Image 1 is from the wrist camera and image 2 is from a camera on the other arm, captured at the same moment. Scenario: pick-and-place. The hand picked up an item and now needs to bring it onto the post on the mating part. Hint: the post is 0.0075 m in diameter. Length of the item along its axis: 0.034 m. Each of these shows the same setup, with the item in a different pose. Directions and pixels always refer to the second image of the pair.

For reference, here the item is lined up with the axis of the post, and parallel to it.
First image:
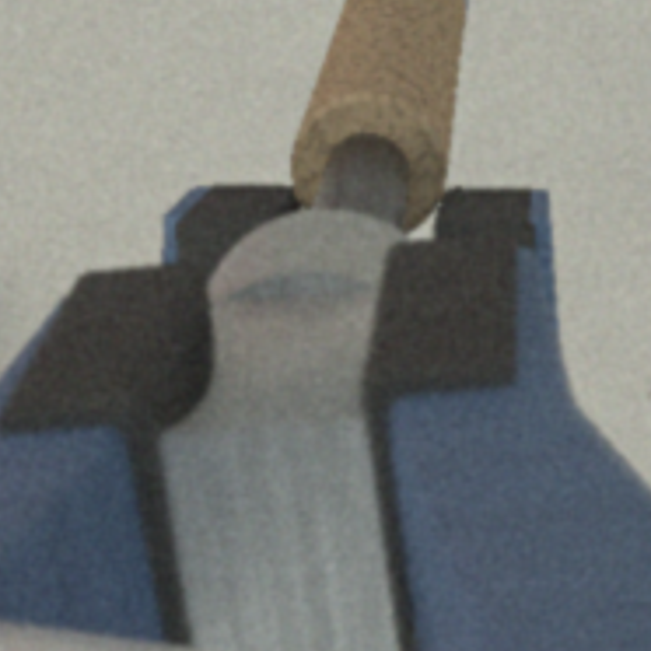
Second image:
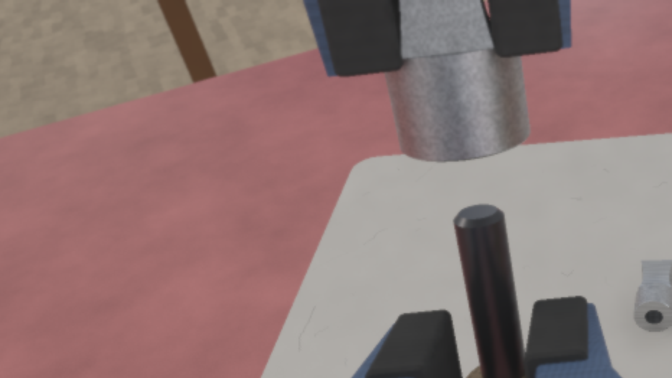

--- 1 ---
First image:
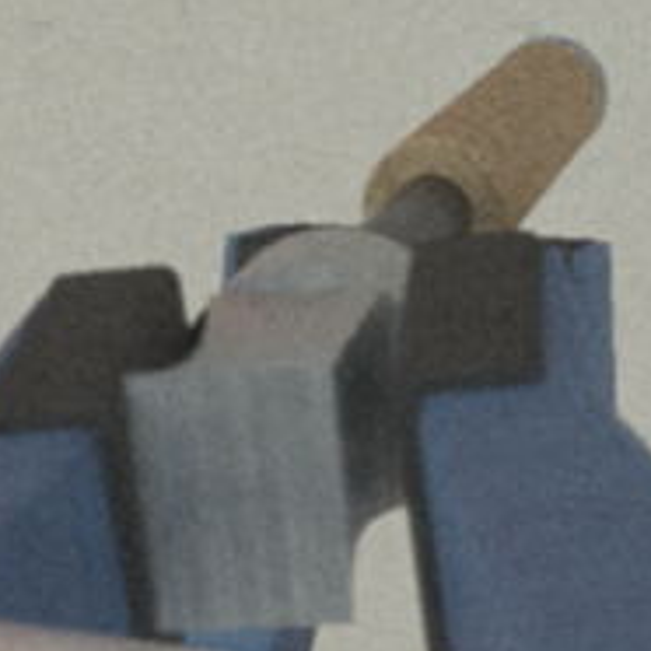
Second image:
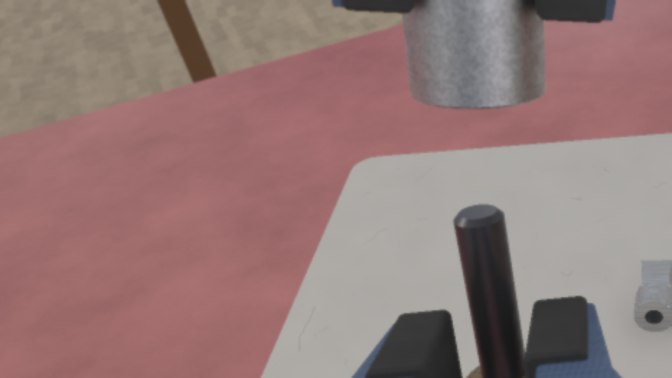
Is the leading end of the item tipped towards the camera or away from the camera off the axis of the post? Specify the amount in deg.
Towards, 1 deg

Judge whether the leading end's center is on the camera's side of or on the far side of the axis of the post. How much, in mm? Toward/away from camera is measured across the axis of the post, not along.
Camera's side, 0.8 mm

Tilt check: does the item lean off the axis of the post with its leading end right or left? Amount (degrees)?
Left, 5 deg

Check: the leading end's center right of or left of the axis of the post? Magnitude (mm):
Right, 2.7 mm
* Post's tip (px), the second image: (477, 211)
